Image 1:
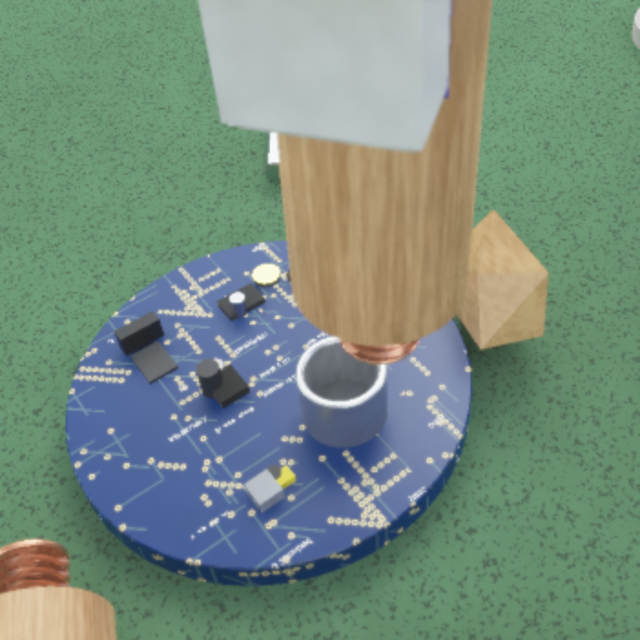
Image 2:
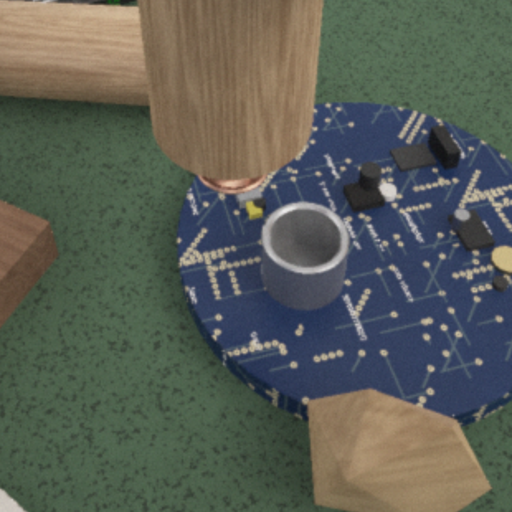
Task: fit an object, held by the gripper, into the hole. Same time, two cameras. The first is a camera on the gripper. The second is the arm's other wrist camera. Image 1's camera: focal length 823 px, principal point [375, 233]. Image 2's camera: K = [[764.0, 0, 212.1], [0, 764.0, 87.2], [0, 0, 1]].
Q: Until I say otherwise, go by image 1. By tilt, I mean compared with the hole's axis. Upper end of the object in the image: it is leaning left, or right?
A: right
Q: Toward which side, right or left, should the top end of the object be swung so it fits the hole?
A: left
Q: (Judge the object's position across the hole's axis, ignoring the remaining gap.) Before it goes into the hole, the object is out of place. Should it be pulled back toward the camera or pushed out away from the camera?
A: Pushed out
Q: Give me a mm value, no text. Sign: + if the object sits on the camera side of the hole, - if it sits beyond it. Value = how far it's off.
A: 14.6
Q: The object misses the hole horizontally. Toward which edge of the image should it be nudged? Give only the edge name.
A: left
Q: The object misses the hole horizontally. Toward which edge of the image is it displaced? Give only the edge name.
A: right
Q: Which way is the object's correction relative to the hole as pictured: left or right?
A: Left
